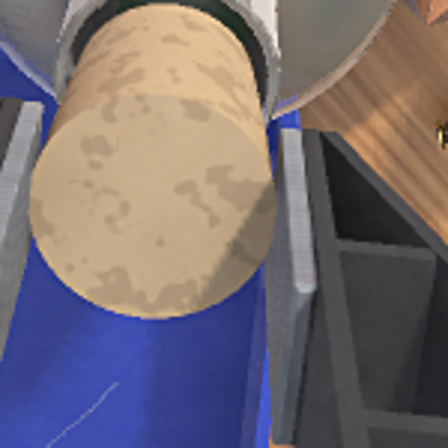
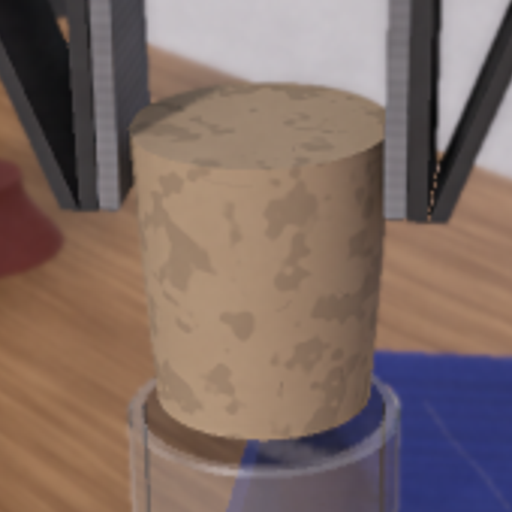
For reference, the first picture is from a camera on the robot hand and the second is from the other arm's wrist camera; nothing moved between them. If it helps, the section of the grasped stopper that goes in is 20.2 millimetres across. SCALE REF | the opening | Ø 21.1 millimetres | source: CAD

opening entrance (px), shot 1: (166, 80)
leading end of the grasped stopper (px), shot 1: (164, 88)
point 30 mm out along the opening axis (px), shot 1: (149, 234)
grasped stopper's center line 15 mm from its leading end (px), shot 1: (157, 157)
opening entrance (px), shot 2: (263, 406)
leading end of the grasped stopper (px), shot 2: (263, 389)
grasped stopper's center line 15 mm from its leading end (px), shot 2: (261, 227)
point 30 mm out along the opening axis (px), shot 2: (259, 71)
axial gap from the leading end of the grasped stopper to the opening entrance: 1.6 mm
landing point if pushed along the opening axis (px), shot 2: (263, 405)
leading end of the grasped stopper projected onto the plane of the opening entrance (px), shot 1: (165, 81)
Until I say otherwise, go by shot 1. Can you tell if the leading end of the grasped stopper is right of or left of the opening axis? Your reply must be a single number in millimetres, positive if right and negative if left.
0.0
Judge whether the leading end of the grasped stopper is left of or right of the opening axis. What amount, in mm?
0.0 mm
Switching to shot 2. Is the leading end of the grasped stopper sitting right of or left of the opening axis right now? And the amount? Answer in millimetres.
0.1 mm right
